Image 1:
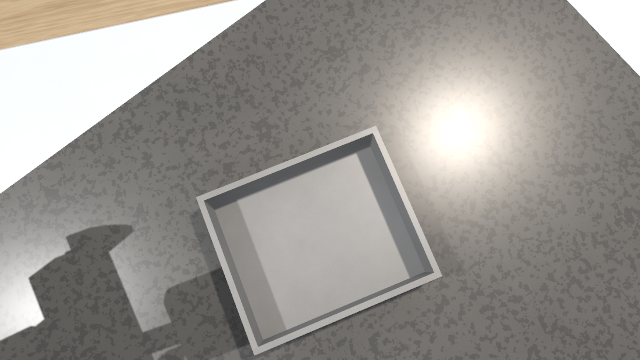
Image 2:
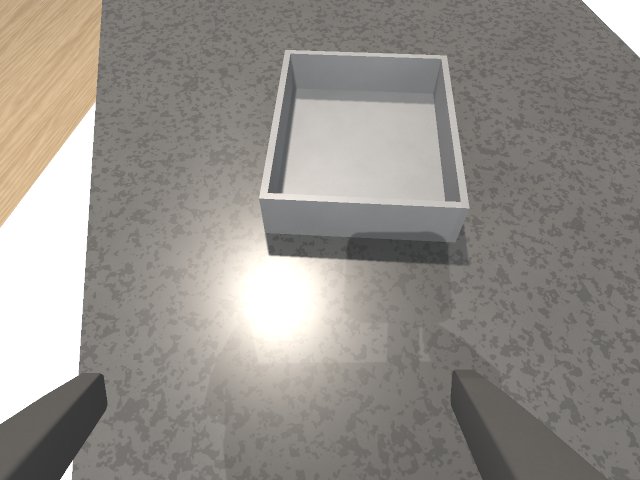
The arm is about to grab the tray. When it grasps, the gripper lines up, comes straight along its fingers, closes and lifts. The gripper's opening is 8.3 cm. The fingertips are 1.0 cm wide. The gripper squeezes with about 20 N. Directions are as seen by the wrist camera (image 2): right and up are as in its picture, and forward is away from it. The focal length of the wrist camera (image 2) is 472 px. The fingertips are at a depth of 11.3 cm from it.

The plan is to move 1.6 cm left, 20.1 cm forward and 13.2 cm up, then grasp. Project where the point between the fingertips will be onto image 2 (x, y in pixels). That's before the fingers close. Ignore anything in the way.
(280, 95)

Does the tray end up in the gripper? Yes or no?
Yes

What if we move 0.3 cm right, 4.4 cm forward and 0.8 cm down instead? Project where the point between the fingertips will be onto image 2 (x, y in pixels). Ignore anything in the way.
(299, 369)

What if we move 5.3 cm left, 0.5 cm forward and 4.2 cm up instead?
(67, 214)

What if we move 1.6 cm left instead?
(213, 387)

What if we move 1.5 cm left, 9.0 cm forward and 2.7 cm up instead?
(262, 260)
